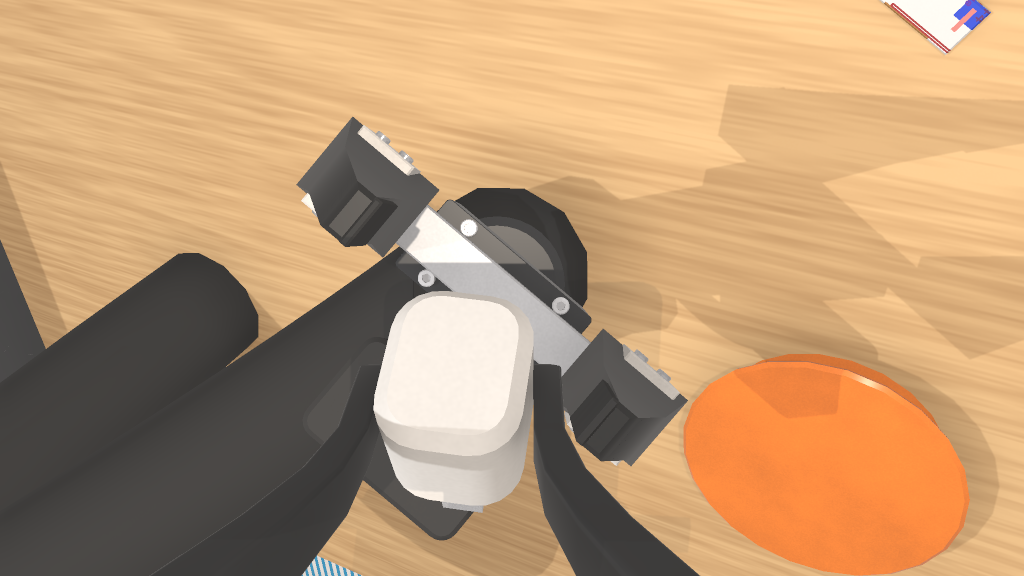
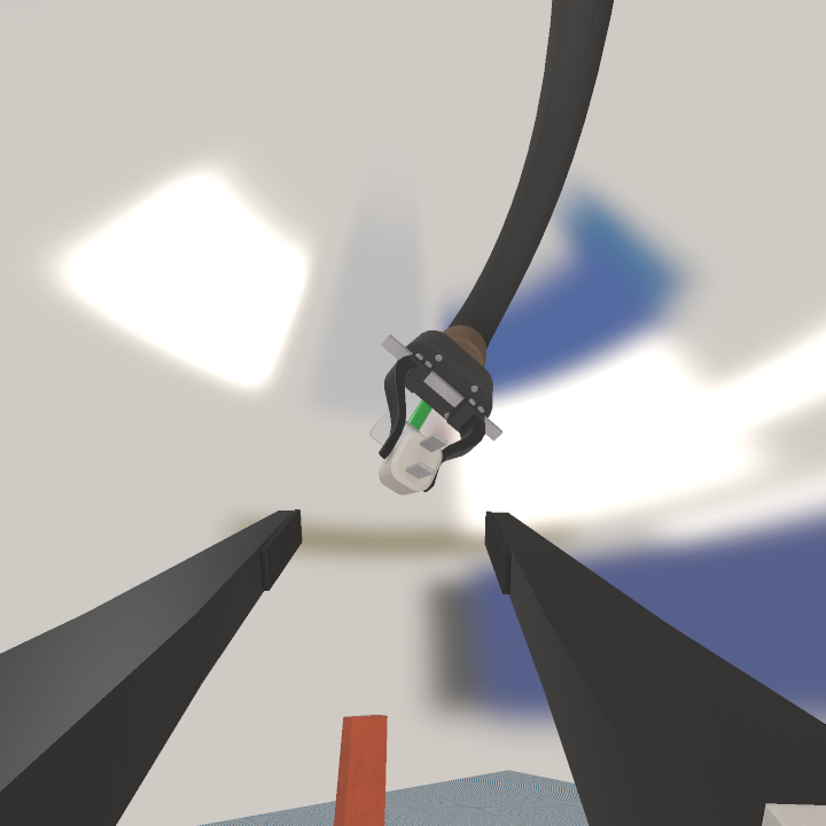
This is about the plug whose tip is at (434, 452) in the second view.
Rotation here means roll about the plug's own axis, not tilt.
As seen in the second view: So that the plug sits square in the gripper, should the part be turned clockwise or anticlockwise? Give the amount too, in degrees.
Clockwise, 8.0 deg
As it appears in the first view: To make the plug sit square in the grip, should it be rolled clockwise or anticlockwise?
Anticlockwise
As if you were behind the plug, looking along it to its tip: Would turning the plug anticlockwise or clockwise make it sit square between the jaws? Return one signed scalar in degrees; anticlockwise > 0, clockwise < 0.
+8.0
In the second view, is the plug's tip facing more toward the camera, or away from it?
Toward
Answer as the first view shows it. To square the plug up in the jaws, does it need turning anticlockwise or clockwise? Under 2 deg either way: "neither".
Anticlockwise
